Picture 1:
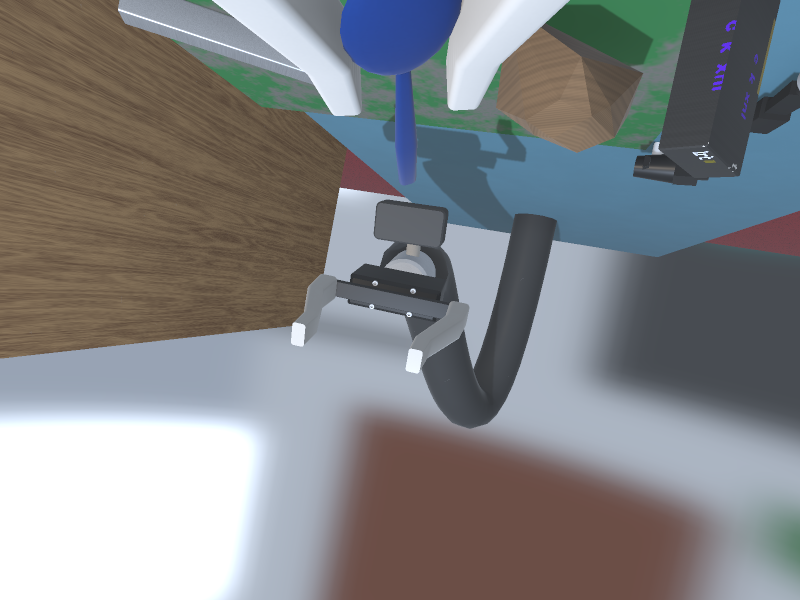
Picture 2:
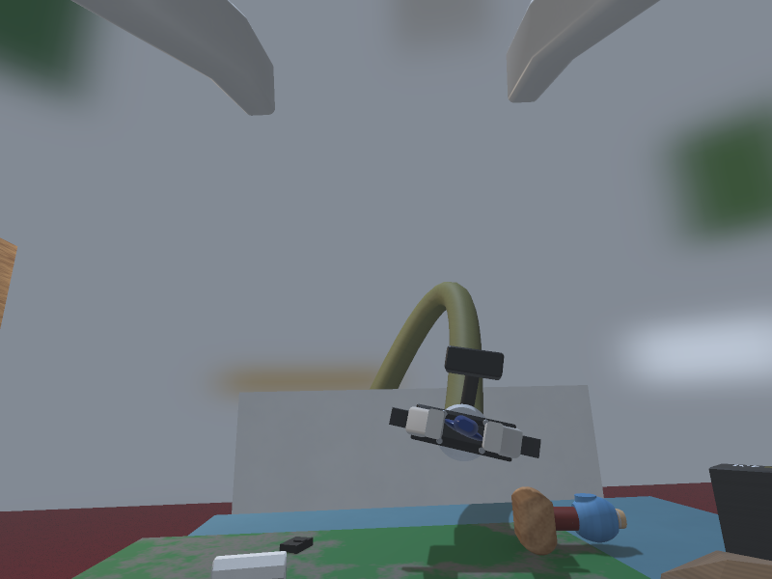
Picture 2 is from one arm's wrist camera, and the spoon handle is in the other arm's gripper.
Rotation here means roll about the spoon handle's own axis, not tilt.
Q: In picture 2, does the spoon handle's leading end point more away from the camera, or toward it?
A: toward
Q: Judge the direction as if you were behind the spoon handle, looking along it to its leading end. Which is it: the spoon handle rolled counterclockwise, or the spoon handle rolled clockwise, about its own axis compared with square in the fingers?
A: counterclockwise
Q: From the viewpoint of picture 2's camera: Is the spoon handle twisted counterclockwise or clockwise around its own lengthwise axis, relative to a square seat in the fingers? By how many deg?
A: 14° clockwise
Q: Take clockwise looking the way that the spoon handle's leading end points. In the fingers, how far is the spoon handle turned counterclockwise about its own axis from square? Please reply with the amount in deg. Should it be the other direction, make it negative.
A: +14
